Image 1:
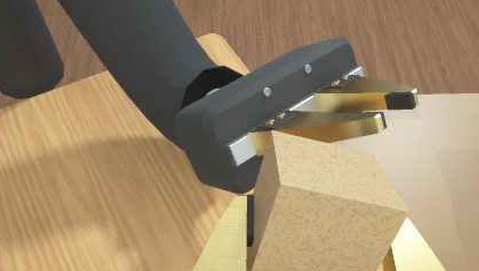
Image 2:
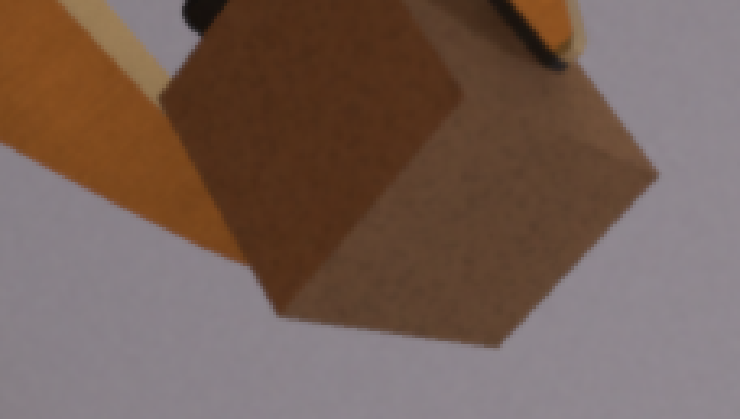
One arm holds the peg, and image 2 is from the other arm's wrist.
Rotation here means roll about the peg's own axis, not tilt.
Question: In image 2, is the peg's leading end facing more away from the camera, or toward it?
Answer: toward
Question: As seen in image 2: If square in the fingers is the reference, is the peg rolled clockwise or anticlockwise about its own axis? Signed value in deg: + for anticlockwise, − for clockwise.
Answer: +12
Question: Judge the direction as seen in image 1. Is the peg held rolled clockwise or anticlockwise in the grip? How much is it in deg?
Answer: clockwise, 12 deg
